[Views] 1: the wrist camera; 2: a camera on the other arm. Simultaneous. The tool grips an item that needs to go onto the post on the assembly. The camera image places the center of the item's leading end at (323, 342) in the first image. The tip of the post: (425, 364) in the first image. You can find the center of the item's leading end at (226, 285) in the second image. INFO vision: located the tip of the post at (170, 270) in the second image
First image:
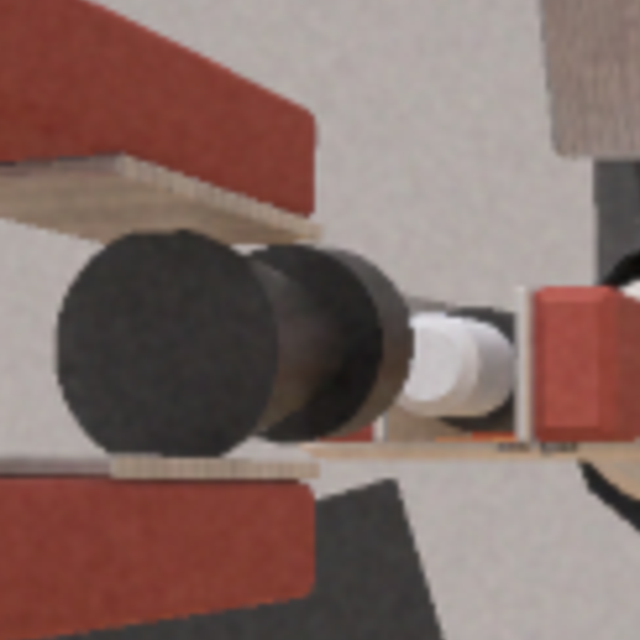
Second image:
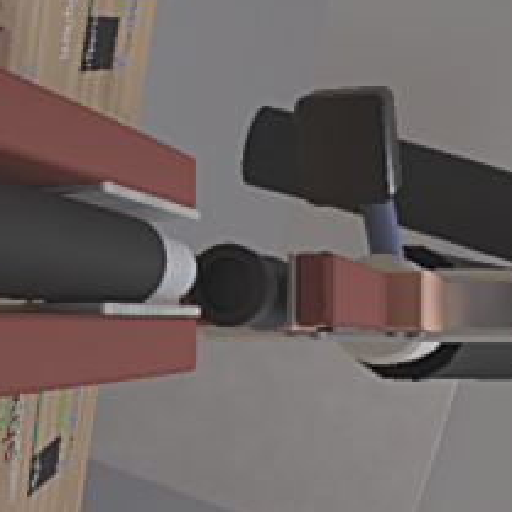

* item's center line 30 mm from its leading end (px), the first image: (182, 348)
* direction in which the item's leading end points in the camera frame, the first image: [0.37, -0.07, 0.93]
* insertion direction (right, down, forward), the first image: [0.37, -0.02, 0.93]
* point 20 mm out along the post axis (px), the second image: (209, 277)
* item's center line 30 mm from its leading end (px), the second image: (260, 292)
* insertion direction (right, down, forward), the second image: [-0.38, -0.01, -0.92]
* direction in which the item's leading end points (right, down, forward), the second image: [-0.34, -0.02, -0.94]
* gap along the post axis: 26.8 mm
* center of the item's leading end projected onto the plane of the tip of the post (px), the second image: (176, 276)
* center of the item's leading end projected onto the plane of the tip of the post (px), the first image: (414, 352)
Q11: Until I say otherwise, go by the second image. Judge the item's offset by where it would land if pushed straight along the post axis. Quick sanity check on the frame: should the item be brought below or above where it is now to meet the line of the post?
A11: Above
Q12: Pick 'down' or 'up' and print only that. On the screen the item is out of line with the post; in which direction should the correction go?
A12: up
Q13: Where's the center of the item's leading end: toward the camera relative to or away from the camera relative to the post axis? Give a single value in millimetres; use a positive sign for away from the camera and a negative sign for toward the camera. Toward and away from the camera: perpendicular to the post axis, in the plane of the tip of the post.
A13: -1.3
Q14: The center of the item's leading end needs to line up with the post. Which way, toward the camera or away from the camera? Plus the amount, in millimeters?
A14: away, 1.3 mm
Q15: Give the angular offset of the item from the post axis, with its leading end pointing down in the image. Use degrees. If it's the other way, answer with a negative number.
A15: -1
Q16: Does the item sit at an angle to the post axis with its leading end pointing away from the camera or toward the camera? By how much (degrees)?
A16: toward, 3 degrees
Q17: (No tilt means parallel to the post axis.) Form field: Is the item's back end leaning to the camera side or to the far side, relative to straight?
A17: The back end leans 3° to the far side.
